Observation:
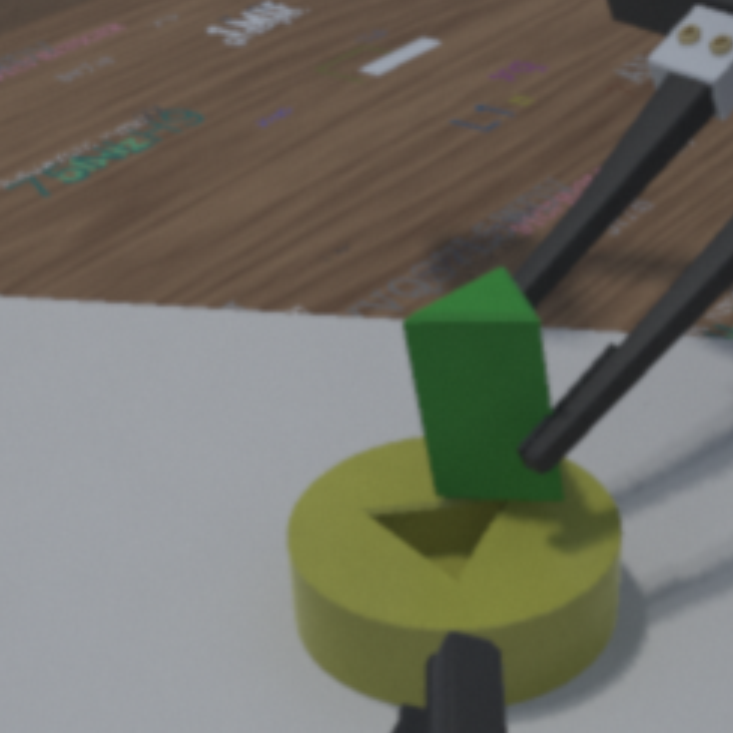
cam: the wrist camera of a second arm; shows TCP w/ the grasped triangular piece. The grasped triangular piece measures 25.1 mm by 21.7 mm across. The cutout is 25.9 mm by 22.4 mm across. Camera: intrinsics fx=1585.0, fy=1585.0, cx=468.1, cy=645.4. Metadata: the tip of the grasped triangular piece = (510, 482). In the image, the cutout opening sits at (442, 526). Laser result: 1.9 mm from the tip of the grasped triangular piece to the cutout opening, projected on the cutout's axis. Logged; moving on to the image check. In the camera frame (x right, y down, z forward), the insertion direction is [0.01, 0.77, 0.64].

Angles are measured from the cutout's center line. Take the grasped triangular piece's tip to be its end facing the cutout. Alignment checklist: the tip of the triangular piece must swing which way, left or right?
left
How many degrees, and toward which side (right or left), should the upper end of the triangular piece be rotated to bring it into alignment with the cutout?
8° to the right
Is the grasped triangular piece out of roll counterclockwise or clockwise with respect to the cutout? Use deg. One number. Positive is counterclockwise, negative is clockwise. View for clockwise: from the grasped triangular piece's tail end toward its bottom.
34
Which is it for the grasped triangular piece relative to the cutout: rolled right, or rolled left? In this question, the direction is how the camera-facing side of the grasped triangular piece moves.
Right
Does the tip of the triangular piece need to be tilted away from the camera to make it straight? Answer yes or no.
yes
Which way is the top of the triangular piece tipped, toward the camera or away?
away
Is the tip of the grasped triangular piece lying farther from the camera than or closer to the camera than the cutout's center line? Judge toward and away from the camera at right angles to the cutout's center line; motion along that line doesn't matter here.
Farther
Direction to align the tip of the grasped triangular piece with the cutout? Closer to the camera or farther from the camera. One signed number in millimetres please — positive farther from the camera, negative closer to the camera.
-11.3
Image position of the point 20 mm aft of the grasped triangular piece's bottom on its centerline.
(495, 388)
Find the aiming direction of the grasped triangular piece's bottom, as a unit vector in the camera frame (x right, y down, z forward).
[0.15, 0.79, 0.59]
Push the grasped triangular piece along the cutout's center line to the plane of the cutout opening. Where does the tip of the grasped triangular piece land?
(510, 491)
